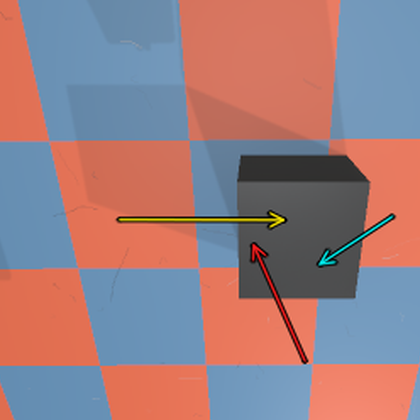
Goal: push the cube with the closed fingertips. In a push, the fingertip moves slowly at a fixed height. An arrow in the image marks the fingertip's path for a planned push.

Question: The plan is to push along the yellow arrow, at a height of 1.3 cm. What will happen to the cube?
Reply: It slides along with almost no turn.
